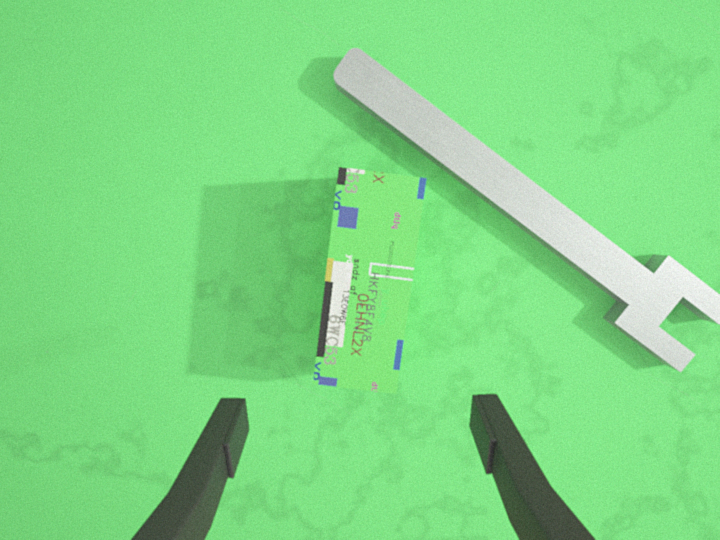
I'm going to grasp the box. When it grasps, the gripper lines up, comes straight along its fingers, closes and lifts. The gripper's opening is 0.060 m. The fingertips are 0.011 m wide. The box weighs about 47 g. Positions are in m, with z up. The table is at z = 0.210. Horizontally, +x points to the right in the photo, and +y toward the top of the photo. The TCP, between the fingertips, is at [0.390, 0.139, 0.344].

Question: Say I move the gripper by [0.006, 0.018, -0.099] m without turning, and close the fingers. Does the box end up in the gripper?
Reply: Yes.

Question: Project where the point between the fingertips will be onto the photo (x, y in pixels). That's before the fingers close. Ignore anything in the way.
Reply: [370, 289]
